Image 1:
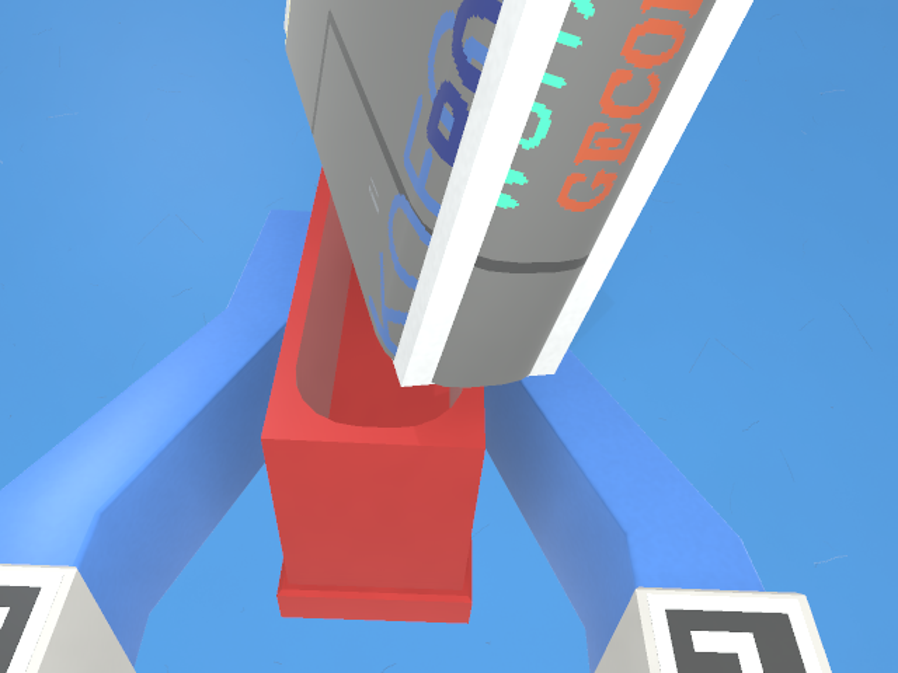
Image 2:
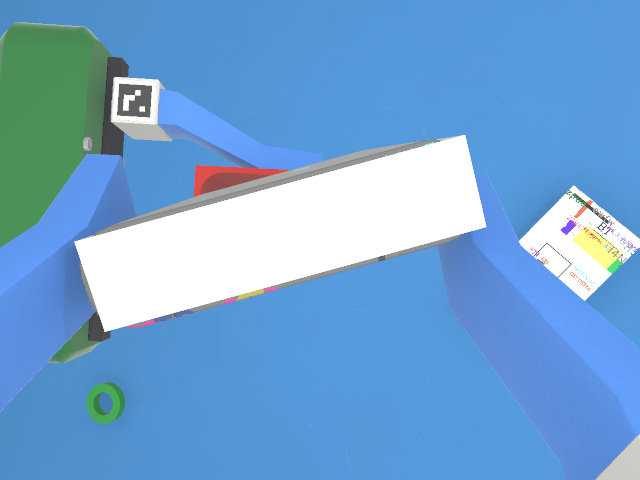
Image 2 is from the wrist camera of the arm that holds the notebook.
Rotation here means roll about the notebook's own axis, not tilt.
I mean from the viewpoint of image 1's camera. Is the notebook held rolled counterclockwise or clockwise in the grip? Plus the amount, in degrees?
18.0° counterclockwise

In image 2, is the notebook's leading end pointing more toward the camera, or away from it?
away
